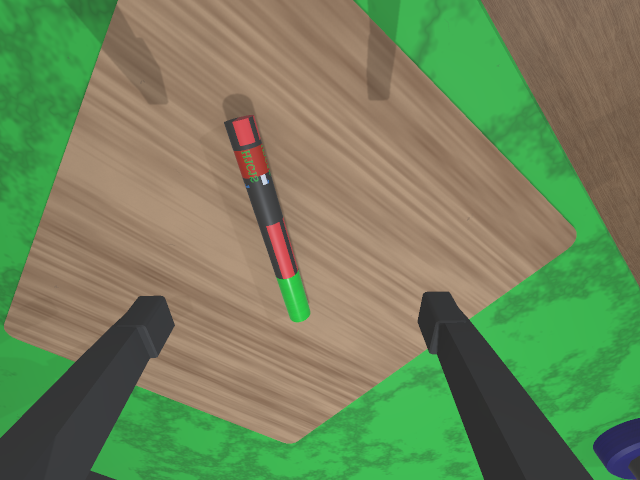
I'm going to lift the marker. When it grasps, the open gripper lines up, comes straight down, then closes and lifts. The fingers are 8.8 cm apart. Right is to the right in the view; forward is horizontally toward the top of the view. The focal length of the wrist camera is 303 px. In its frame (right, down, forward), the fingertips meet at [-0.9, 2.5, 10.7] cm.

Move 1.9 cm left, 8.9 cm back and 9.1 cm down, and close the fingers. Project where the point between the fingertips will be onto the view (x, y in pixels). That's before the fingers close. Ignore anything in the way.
[282, 312]

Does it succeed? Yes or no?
Yes

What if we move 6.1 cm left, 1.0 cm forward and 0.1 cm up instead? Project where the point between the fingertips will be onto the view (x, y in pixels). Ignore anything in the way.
[109, 288]

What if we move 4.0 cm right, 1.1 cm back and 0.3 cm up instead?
[405, 337]

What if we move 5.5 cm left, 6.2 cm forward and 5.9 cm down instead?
[167, 98]

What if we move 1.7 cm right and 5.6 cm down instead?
[335, 232]
